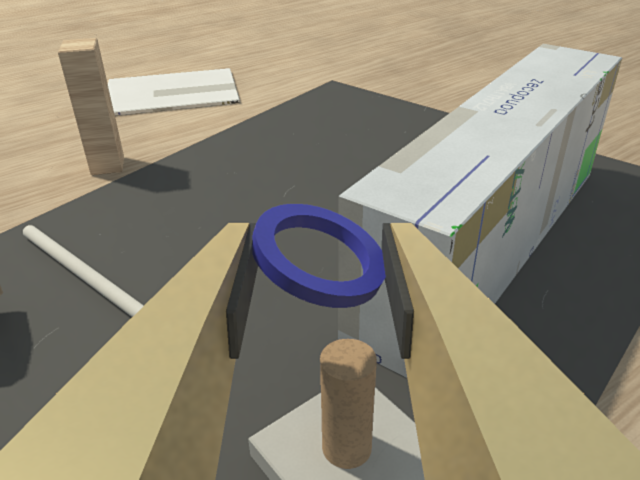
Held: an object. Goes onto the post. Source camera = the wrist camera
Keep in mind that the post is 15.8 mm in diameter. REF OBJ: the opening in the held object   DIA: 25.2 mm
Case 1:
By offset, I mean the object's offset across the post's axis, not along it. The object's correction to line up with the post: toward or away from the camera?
Toward
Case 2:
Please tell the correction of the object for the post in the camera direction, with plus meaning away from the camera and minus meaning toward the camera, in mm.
-3.6 mm
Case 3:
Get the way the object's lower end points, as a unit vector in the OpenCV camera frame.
[-0.33, 0.76, 0.56]
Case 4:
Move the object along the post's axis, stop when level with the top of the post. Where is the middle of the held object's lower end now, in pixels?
x=319, y=349
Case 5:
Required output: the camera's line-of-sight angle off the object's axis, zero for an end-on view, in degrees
54
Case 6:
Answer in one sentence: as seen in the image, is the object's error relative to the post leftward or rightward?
Its error is leftward.
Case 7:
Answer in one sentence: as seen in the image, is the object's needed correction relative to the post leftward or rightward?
Its needed correction is rightward.
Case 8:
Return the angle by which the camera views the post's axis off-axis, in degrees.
43
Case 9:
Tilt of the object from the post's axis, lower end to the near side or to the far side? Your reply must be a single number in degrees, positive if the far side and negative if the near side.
1
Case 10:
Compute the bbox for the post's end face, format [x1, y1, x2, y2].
[320, 338, 376, 380]
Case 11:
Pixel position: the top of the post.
x=348, y=358
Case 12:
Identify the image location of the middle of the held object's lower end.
x=316, y=259
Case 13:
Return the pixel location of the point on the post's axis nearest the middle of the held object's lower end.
x=350, y=267
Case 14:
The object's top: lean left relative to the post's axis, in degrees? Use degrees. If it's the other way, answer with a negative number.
-20
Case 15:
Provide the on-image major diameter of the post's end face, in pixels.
56
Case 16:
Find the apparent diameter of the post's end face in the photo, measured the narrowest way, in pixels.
42
